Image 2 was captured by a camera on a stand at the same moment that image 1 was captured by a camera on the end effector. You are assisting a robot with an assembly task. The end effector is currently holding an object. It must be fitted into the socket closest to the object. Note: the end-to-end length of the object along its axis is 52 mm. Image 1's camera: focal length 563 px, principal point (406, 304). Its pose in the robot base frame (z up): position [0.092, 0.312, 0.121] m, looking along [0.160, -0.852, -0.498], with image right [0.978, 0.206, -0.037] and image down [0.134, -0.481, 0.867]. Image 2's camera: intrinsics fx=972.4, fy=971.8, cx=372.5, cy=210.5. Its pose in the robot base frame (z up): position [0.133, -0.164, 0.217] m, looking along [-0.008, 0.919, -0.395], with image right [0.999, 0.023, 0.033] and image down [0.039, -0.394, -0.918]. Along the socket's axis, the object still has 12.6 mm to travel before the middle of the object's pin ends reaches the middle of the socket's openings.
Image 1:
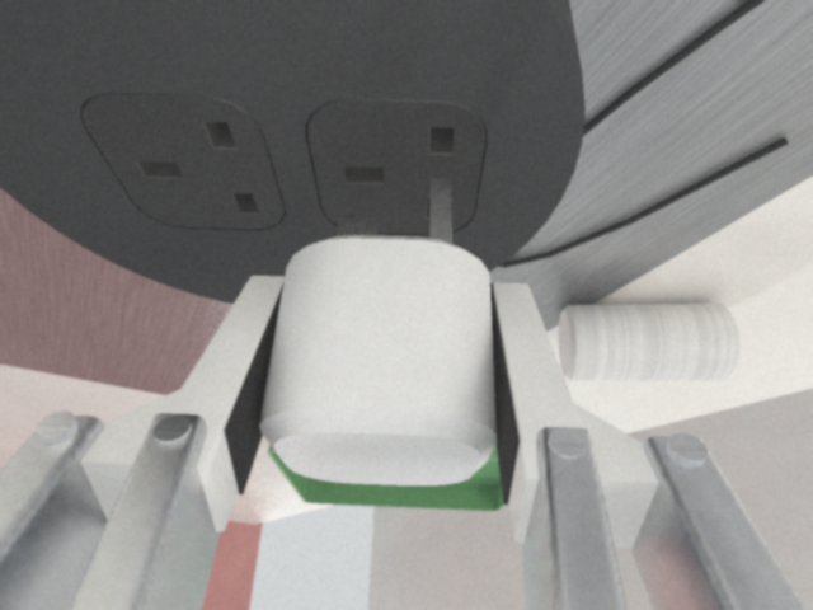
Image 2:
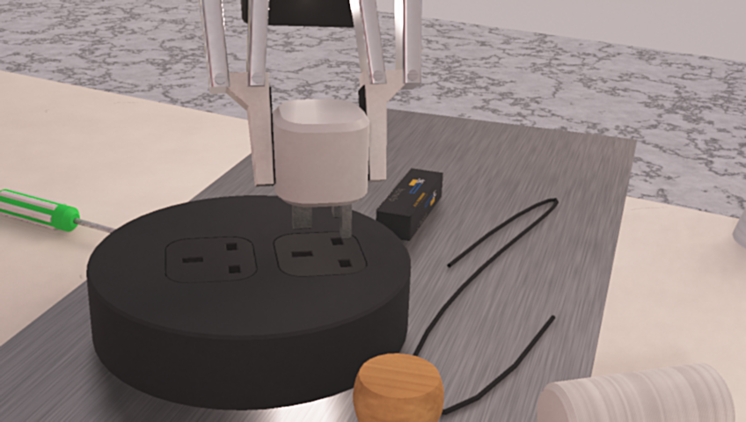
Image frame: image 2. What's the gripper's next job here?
It's lined up and straight, so push it straight in.

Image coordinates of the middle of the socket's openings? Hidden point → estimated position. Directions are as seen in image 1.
(397, 177)

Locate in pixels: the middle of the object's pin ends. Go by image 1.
(393, 221)

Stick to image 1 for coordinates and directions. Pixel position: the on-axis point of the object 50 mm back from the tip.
(379, 452)

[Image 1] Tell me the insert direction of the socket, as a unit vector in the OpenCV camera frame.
[0.04, -0.87, 0.50]

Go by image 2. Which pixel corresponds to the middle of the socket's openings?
(319, 253)

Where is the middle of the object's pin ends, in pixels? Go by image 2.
(319, 226)

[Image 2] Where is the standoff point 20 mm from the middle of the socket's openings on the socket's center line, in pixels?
(319, 210)

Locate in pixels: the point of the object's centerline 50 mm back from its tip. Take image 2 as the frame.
(320, 115)

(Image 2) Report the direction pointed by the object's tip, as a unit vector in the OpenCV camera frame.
[-0.03, 0.92, 0.40]

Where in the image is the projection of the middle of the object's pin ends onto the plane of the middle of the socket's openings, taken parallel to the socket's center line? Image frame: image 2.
(319, 253)

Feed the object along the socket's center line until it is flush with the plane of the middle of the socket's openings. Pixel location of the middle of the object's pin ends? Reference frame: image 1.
(396, 177)
